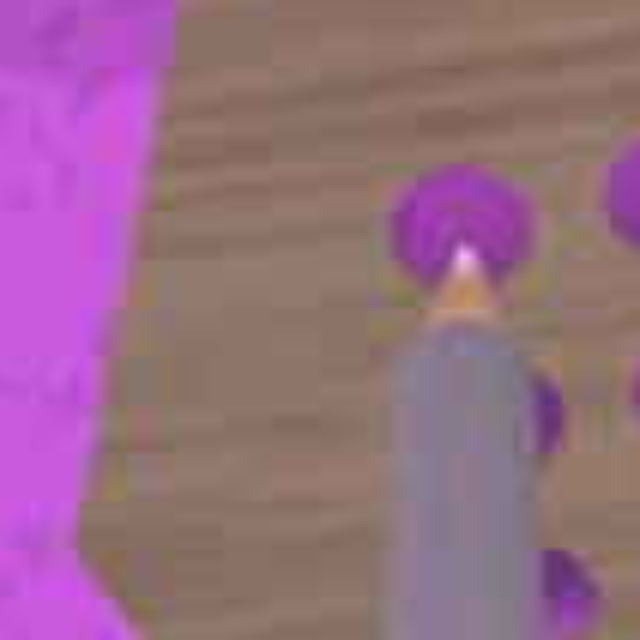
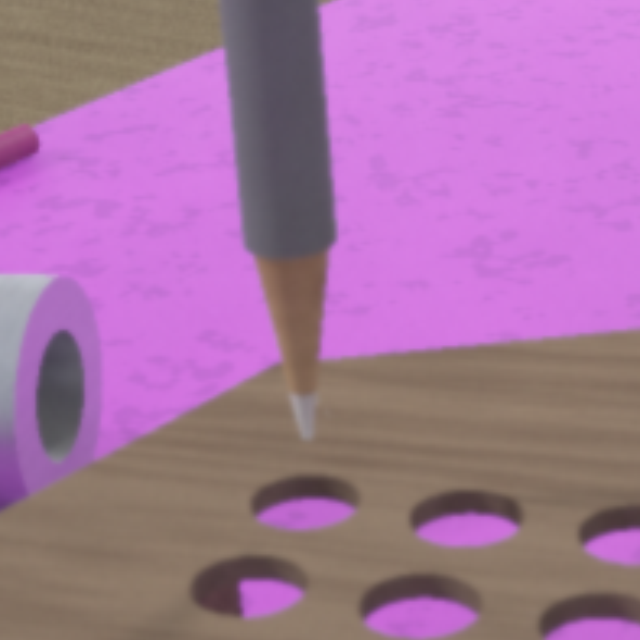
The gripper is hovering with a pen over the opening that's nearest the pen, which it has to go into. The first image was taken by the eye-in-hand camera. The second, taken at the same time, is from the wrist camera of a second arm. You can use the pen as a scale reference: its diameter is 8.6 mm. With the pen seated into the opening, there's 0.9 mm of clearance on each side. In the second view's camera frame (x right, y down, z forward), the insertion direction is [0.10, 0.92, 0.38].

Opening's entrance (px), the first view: x=462, y=233
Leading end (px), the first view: x=465, y=254
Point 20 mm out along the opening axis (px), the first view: x=461, y=353
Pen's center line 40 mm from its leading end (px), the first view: x=465, y=538
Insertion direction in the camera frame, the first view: [0.00, -0.38, 0.92]
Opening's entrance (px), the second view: x=304, y=501
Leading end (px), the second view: x=307, y=437
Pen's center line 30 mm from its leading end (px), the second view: x=280, y=129
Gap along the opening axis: 0.0061 m
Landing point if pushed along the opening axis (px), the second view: x=312, y=496
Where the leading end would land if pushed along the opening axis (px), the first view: x=465, y=220
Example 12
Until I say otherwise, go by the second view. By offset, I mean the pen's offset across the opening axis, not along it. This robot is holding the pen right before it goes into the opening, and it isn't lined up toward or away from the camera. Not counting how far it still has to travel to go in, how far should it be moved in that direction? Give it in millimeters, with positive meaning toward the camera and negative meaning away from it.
+0.8 mm
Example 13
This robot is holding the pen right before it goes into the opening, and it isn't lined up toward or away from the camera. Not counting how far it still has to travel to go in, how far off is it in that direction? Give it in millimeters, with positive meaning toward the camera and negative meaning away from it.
-0.8 mm
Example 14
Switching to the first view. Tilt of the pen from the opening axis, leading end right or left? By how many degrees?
0 degrees
